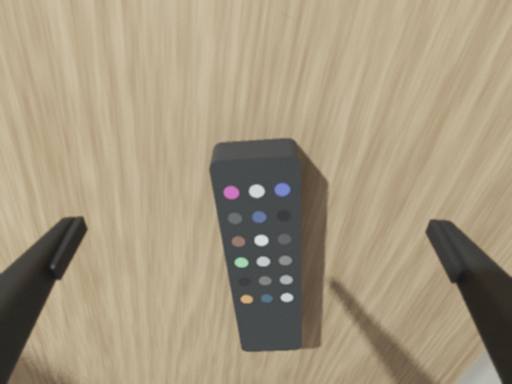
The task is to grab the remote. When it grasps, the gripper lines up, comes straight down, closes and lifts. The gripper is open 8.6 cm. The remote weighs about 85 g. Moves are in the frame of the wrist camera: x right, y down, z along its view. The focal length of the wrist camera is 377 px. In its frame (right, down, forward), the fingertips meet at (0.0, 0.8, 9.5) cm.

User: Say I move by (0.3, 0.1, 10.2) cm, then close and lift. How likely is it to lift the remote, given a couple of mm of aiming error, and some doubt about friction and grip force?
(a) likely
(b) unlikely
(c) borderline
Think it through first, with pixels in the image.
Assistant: Open fingertips: (180, 208) and (344, 210)
Their height above the table: 0.6 cm
Way in: clear.
The fingers overlap it by 1.1 cm from their tips.
Width at the pads: 4.1 cm
Once gripped, the pads press on it head-on.
Weight: about 85 g
Center of mass: (264, 264), 4.1 cm horizontally from the middle of where it's gripped
The pads can hold that.
Answer: a

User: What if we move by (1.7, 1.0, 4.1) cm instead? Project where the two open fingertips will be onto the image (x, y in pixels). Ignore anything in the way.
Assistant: (185, 239) and (422, 241)
